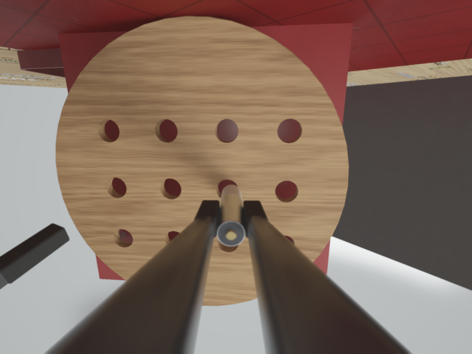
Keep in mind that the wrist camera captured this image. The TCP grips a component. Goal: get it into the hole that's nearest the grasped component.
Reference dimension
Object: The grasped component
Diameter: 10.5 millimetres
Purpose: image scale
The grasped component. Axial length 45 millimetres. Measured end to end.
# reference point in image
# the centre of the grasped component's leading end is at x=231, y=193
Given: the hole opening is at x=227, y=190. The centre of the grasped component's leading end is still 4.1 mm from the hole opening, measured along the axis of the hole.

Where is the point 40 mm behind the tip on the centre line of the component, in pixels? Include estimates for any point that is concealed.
x=231, y=228

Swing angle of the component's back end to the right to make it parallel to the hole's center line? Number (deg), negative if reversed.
-6

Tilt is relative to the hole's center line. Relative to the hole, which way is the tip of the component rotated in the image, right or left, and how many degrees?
Left, 6 degrees

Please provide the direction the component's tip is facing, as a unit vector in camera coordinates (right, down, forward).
[-0.01, -0.26, 0.96]

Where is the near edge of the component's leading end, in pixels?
x=234, y=185

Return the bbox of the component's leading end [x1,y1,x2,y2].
[222, 184, 240, 202]

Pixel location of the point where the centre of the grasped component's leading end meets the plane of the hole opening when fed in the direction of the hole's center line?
x=232, y=191
